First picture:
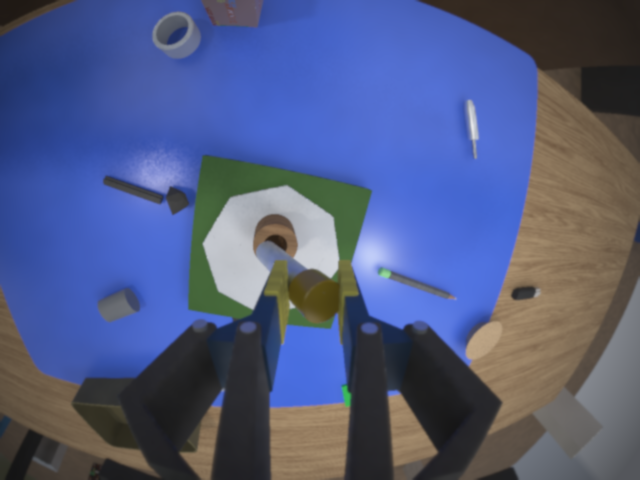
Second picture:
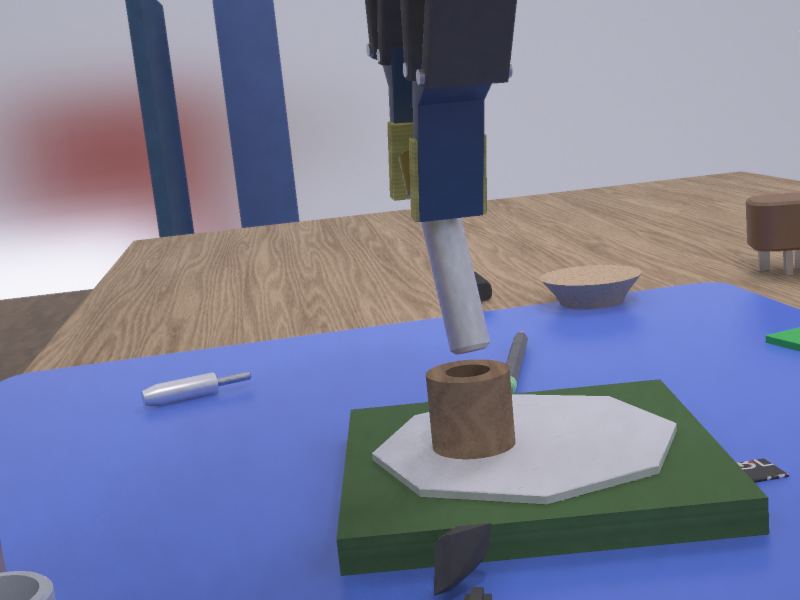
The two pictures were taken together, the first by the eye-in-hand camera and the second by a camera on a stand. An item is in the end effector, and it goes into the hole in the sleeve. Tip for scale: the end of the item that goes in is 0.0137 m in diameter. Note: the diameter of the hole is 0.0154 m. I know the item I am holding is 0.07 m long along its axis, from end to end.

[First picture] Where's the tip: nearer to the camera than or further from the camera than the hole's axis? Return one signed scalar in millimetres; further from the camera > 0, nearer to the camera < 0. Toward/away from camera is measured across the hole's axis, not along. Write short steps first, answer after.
The first picture: tip at (266, 251), hole at (275, 245)
The second picture: tip at (471, 351), hole at (467, 370)
Let g be the gap along the axis, d the offset away from the first picture's camera, and s the offset to the right in the first picture
s ≈ -5.8 mm
In the first picture it looks 3.0 mm out along the axis: 0.35 g + 0.94 d + 0.04 s = 3.0
In the second picture it looks 6.4 mm out along the axis: 0.96 g + 0.07 d + 0.26 s = 6.4
Solving: g = 8.2 mm, d = 0.4 mm
So: +0.4
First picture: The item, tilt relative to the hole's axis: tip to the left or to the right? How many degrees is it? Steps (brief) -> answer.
Tip at (266, 251)
50 mm back along its center line: (301, 283)
If it were straight, that would be at (265, 293)
The difference has a component of 36.8 px to the right
At about 2.24 px/mm, that's 36.8 / 2.24 = 16.4 mm
Its tail end leans asin(16.4 / 50) = 19° that way, so its tip points to the left
So: Left, 19°
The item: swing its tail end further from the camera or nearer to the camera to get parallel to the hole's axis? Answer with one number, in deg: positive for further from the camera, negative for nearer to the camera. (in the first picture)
+4
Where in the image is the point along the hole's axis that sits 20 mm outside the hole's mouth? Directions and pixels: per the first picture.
(276, 258)
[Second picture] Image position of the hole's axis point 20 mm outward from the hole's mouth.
(462, 313)
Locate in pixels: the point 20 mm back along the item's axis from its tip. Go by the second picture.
(457, 293)
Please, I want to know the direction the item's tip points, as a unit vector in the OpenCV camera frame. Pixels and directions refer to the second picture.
[0.22, 0.97, -0.12]
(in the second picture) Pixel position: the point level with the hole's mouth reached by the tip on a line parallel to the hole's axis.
(473, 374)
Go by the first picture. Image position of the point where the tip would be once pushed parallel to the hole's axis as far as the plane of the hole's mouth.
(266, 246)
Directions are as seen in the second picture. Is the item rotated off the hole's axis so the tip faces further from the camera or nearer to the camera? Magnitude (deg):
Nearer, 18°
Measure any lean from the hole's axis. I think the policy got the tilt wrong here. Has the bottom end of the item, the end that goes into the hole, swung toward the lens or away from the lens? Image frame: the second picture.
toward
